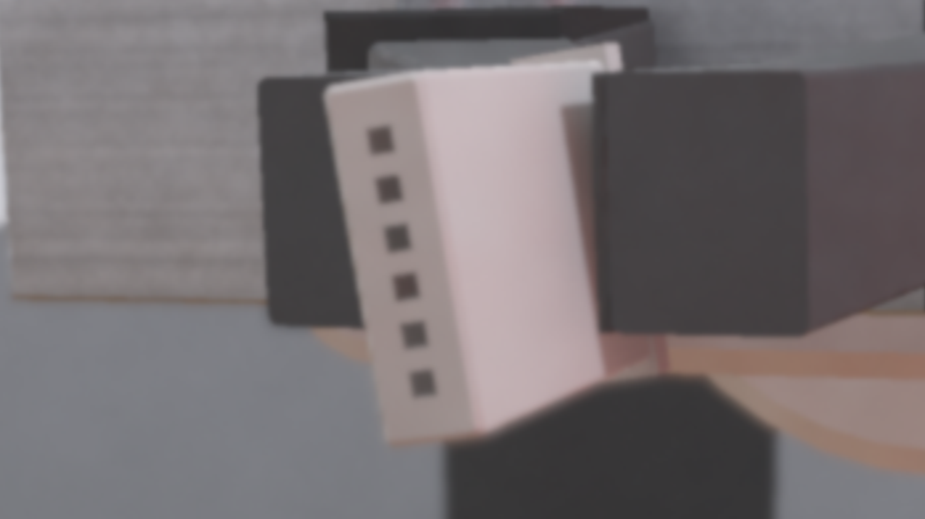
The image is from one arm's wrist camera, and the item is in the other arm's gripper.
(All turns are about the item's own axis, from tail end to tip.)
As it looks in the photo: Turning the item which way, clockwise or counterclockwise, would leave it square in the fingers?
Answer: clockwise

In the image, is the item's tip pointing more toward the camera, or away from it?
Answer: toward
